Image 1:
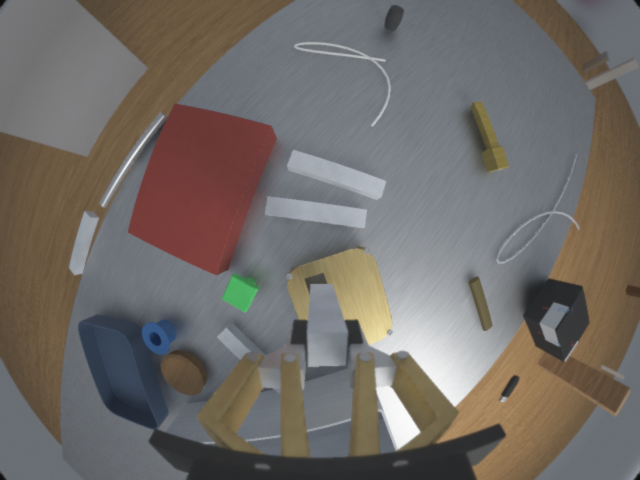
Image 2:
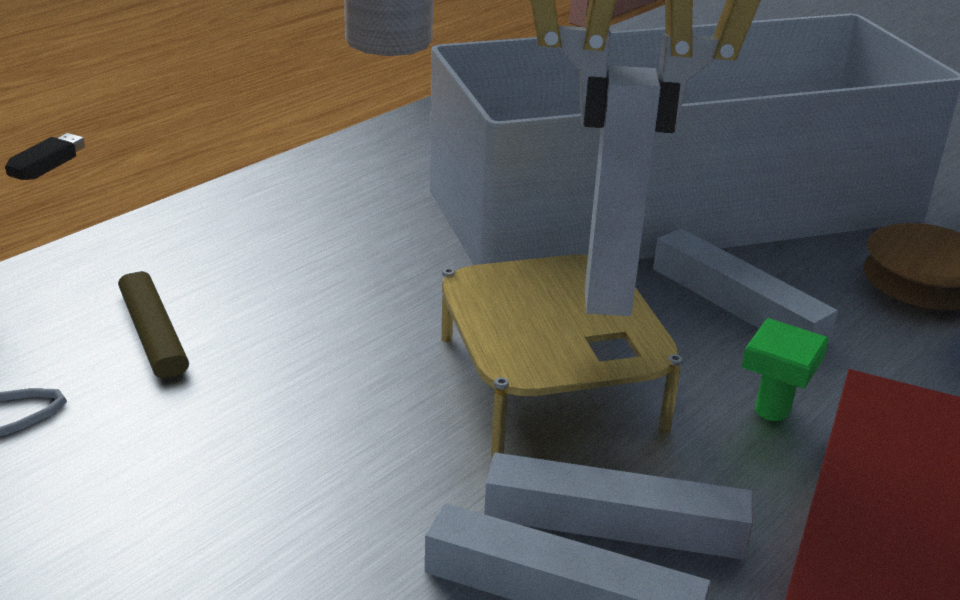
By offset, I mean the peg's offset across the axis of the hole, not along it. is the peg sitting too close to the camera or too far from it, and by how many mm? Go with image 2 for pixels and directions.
too far from the camera, 2.9 mm
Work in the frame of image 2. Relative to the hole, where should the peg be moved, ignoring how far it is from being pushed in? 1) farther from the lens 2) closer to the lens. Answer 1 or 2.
2
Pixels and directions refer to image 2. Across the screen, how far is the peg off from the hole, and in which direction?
3.8 mm to the left
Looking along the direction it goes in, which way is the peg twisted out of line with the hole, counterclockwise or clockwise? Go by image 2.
It's twisted 18° clockwise out of line.
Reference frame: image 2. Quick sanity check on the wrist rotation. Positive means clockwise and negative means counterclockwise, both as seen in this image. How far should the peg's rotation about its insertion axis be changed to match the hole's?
-18°
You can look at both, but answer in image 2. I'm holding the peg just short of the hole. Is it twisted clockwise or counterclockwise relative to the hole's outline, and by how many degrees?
Clockwise, 18 degrees.
